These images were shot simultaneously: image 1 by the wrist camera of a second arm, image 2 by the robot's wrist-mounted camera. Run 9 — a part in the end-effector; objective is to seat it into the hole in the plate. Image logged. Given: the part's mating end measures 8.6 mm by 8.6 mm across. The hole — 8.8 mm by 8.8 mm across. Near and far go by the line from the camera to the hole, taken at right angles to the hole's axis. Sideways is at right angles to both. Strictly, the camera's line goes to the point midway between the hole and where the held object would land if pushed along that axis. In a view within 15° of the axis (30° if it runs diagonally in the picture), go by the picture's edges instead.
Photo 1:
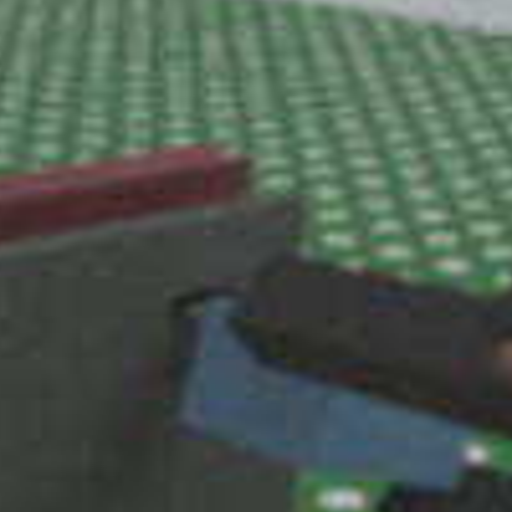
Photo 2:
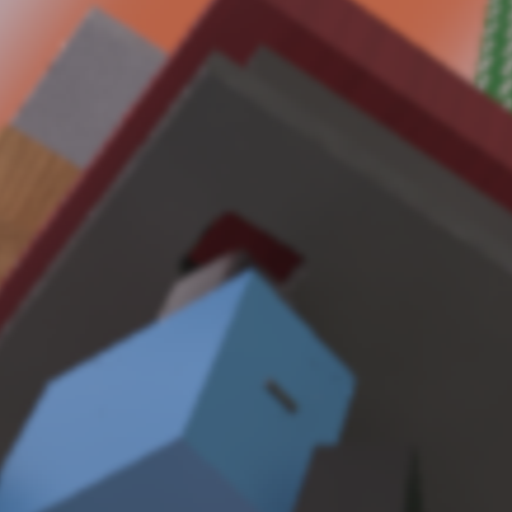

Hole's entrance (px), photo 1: (202, 329)
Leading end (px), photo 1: (197, 347)
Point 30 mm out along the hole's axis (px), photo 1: (394, 391)
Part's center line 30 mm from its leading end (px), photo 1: (387, 412)
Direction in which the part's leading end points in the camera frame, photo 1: [-0.68, -0.23, 0.70]
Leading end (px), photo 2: (238, 298)
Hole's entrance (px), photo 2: (242, 266)
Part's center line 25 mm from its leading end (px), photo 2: (156, 488)
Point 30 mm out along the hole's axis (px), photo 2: (144, 491)
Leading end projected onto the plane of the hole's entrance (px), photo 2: (242, 289)
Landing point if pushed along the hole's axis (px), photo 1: (188, 343)

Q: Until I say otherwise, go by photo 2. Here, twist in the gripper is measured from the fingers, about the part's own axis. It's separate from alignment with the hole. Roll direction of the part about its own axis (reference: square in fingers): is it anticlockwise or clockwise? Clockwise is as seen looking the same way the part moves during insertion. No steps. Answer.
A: Anticlockwise

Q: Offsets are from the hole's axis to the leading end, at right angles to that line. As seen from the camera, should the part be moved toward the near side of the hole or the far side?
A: near

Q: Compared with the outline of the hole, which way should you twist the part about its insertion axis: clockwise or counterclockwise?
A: Twist it counterclockwise.

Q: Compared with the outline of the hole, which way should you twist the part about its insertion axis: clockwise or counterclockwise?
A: Twist it counterclockwise.

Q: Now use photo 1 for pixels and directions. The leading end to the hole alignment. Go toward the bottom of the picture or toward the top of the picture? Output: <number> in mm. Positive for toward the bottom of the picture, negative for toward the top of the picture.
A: -2.0

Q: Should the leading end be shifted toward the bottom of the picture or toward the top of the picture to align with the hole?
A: Up
